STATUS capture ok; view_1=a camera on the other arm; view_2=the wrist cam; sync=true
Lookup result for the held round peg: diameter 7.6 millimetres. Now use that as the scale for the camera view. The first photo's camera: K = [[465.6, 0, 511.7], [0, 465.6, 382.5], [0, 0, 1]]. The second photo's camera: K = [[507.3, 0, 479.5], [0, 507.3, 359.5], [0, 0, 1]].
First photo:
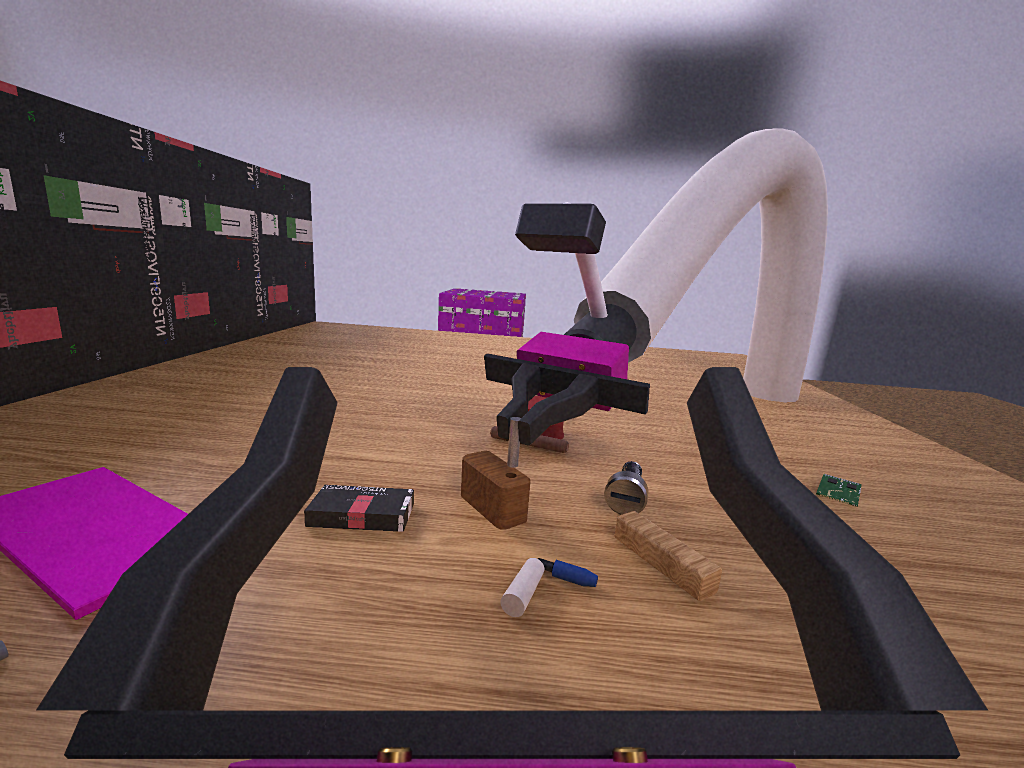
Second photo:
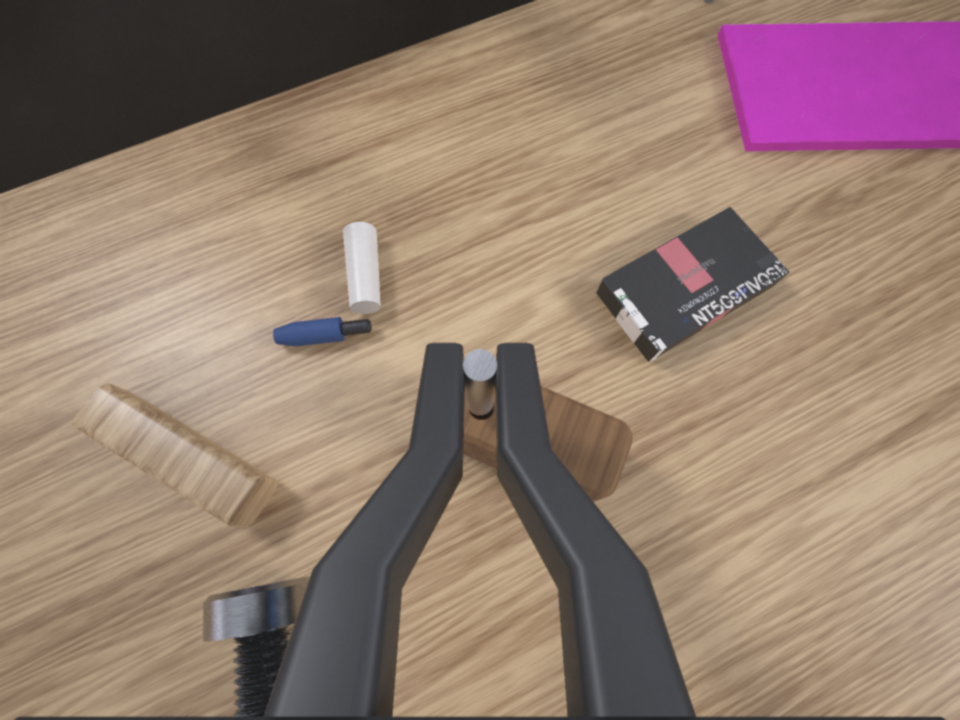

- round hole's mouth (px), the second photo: [481, 407]
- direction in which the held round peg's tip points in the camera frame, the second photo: [0.00, 0.33, 0.94]
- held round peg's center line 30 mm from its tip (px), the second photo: [480, 368]
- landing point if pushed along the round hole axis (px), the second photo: [480, 408]
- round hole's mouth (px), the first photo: [511, 475]
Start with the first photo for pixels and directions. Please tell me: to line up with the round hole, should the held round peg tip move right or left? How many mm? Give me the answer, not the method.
left, 0.6 mm
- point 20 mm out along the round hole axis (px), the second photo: [481, 388]
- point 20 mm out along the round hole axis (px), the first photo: [513, 447]
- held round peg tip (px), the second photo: [480, 402]
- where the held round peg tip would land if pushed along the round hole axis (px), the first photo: [511, 475]
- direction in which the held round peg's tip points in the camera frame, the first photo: [-0.07, 0.96, 0.26]
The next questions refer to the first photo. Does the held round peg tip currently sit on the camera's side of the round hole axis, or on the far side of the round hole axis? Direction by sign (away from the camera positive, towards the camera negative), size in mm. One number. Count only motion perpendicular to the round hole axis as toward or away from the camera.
0.1
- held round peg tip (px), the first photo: [512, 465]
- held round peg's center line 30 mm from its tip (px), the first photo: [515, 423]
